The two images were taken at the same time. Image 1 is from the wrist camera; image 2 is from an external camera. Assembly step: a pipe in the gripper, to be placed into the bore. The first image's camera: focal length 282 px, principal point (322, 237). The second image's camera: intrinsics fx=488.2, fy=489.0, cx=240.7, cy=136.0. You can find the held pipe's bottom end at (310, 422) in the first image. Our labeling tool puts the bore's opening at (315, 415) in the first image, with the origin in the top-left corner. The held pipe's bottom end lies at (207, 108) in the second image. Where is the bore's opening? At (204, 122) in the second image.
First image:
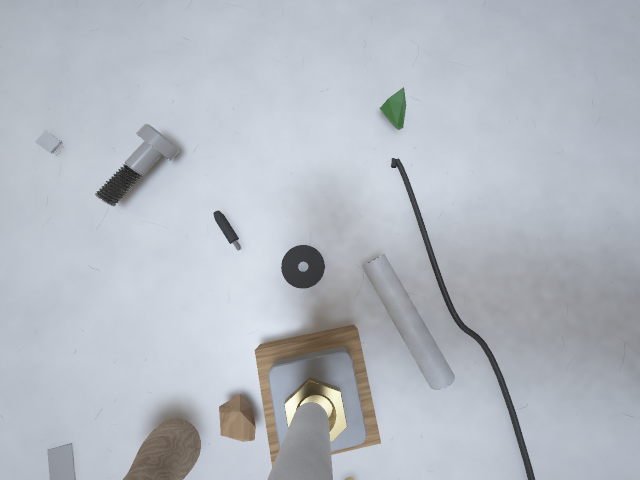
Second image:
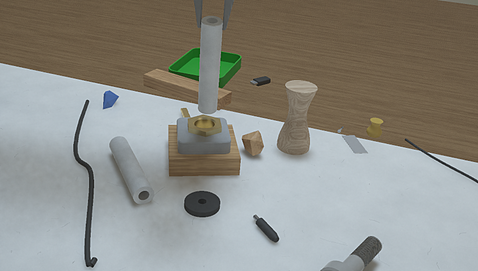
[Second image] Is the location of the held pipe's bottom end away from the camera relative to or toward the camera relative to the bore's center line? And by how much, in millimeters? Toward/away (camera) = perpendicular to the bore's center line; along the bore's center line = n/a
Toward, 6.5 mm
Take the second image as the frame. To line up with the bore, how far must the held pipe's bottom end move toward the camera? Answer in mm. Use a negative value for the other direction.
-6.5
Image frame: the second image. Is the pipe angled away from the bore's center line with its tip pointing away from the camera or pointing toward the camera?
Away
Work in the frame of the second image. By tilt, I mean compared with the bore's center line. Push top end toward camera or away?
away
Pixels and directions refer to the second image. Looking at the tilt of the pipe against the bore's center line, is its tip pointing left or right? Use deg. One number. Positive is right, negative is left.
-1
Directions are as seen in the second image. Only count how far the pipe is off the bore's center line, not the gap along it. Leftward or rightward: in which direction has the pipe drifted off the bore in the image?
Rightward
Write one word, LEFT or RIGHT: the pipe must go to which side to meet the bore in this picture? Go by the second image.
LEFT
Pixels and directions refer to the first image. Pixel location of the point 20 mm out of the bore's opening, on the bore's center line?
(315, 428)
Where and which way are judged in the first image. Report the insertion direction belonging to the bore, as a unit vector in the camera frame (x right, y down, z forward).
[-0.03, 0.15, 0.99]
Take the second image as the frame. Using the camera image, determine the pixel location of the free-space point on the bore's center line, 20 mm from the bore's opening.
(205, 109)
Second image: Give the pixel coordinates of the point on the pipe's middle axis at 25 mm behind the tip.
(208, 93)
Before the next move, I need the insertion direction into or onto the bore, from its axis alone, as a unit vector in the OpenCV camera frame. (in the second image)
[-0.07, 0.87, 0.48]
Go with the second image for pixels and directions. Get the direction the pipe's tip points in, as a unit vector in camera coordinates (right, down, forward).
[-0.09, 0.76, 0.65]
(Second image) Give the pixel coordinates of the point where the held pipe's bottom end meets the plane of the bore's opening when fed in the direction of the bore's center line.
(206, 124)
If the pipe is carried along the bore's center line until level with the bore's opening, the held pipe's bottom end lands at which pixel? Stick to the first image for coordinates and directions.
(310, 407)
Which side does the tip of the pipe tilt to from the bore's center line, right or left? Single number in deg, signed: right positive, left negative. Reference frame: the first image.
+2
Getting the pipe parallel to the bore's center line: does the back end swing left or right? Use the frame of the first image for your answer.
Right
